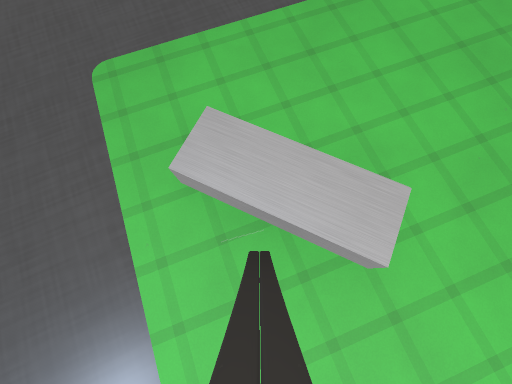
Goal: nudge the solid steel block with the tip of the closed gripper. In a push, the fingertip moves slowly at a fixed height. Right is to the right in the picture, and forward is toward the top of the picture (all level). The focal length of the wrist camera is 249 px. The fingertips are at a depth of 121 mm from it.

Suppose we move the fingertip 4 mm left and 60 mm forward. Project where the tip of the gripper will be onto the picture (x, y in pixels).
(252, 147)

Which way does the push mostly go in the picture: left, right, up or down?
up

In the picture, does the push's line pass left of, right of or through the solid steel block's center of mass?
Left of it

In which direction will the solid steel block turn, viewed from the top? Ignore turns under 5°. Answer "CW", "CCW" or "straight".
CW

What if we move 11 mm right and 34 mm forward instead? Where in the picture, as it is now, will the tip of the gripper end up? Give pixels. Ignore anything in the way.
(279, 190)

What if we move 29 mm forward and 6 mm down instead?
(259, 202)
